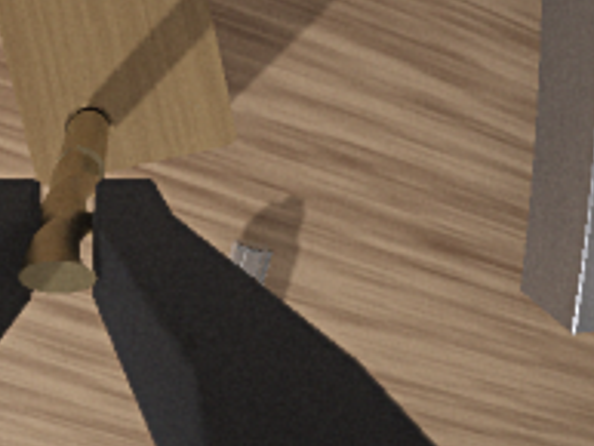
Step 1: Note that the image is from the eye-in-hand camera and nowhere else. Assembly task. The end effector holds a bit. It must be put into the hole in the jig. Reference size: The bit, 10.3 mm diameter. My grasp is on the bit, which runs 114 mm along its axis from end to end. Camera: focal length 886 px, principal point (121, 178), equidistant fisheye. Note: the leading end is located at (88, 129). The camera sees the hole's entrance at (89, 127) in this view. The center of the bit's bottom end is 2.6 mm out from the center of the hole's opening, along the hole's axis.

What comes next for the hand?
It's lined up and straight, so slide it straight in.
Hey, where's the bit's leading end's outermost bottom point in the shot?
(88, 145)
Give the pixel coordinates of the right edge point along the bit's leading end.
(104, 129)
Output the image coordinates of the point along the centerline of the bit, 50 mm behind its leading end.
(79, 171)
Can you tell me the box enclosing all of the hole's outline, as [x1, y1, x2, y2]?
[69, 107, 109, 147]
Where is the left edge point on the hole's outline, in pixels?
(69, 127)
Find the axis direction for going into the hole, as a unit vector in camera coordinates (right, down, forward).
[0.00, -0.22, 0.98]
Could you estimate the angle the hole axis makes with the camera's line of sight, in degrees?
10 deg
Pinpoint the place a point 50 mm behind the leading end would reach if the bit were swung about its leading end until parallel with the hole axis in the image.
(79, 170)
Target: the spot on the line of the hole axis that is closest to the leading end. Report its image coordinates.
(89, 129)
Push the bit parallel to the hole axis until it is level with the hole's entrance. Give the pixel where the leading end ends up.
(89, 127)
